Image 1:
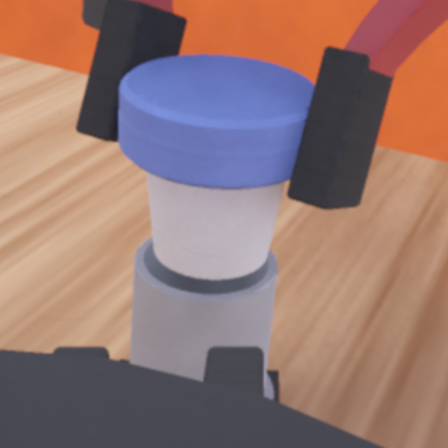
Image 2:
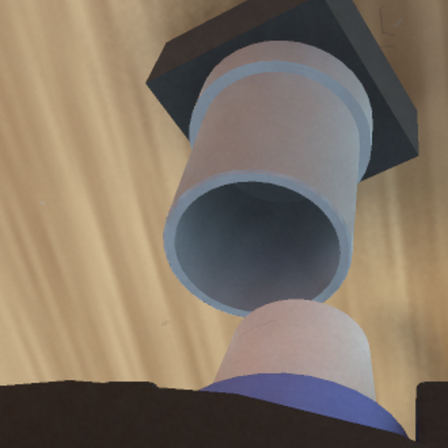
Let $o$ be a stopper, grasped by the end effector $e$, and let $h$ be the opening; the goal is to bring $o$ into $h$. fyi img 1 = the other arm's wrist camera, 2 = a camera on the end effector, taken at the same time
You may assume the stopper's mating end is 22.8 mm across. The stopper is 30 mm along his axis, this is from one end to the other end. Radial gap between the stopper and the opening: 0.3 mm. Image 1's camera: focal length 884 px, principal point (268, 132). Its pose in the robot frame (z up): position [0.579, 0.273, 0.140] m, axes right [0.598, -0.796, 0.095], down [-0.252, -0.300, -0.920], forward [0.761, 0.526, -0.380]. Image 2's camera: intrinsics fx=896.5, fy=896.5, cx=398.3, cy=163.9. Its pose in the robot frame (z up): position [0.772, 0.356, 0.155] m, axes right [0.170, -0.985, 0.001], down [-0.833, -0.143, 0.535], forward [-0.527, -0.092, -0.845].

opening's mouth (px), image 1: (206, 259)
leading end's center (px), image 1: (211, 248)
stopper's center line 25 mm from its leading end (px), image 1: (220, 111)
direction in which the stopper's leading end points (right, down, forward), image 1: [-0.09, 0.92, 0.38]
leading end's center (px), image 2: (300, 351)
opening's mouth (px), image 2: (257, 250)
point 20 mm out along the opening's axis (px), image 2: (236, 350)
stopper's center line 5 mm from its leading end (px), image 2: (297, 378)
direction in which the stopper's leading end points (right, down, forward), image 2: [0.01, -0.54, 0.84]
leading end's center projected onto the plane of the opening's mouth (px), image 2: (306, 306)
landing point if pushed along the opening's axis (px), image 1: (207, 296)

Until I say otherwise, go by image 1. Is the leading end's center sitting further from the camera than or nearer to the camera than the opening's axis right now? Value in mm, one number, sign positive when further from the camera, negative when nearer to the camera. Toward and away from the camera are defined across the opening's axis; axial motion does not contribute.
-12.3

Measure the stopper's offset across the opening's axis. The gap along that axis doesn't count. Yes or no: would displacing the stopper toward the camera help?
No

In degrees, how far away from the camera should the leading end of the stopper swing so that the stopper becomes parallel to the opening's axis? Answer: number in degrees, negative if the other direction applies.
0

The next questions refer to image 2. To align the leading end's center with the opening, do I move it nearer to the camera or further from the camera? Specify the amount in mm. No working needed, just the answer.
nearer, 9.1 mm

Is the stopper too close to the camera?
No.

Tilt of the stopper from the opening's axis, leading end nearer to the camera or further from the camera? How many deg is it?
0°
